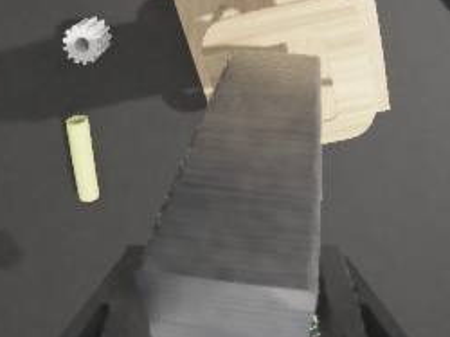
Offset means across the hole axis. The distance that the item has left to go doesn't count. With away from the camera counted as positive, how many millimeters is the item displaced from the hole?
-1.3 mm

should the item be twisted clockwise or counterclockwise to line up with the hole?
counterclockwise

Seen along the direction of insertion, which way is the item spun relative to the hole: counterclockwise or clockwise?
It's spun clockwise.

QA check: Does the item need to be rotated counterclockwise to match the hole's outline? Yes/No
Yes

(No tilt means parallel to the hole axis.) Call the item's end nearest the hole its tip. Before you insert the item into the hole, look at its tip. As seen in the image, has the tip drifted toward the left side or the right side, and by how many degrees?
The right side, 6 degrees

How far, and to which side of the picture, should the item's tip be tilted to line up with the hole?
6° to the left

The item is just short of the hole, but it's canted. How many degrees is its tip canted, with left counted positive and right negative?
-6°

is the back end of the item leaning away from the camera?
yes

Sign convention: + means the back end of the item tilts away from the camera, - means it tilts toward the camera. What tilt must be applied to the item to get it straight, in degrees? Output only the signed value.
-4

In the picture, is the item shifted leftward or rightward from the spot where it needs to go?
It's shifted leftward.

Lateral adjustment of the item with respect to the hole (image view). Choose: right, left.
Right

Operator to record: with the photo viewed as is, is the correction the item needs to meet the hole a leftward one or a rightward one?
Rightward
